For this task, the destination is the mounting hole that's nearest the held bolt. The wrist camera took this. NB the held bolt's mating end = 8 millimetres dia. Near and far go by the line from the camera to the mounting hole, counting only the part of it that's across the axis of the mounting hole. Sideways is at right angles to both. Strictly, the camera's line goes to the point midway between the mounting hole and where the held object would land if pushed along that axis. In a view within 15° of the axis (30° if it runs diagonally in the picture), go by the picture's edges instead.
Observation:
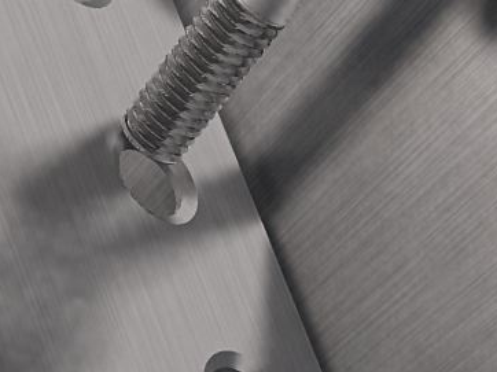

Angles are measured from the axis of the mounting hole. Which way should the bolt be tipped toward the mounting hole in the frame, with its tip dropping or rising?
rising
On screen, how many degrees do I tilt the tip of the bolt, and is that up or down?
11°, up
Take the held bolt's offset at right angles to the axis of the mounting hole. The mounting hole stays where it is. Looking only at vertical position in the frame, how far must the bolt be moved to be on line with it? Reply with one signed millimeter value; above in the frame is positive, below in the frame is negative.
-3.4 mm
